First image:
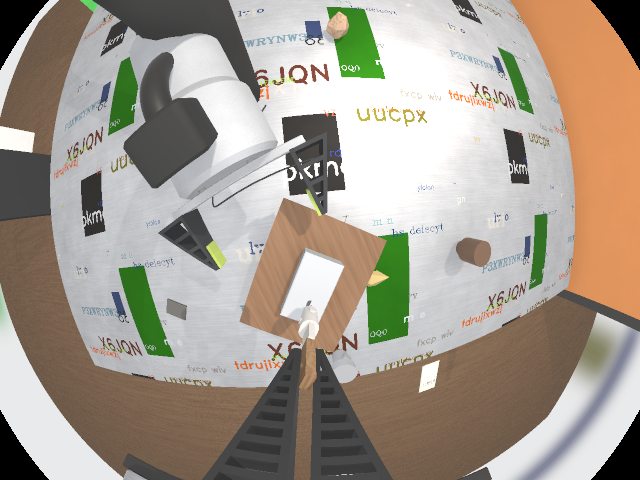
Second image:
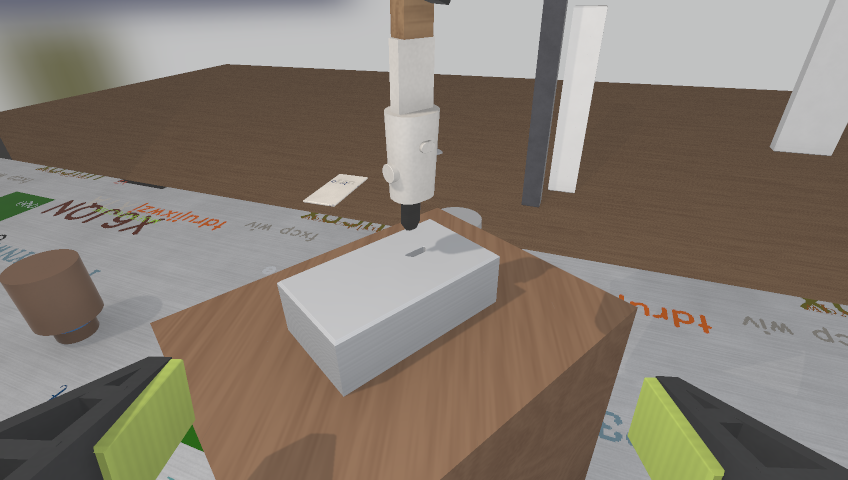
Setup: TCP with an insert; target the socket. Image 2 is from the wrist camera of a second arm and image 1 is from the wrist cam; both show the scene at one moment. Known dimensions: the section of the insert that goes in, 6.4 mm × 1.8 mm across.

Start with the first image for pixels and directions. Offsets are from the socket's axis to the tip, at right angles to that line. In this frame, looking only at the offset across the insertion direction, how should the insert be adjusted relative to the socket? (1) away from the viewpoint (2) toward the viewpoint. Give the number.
1
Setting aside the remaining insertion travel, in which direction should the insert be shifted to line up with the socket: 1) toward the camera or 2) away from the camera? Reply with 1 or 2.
2
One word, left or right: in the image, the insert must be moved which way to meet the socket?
left
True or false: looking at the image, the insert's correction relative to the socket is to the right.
False
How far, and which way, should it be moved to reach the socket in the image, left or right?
0.6 mm left
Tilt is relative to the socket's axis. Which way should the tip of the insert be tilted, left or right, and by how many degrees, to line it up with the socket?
Left, 3 degrees
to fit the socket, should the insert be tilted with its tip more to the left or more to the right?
left
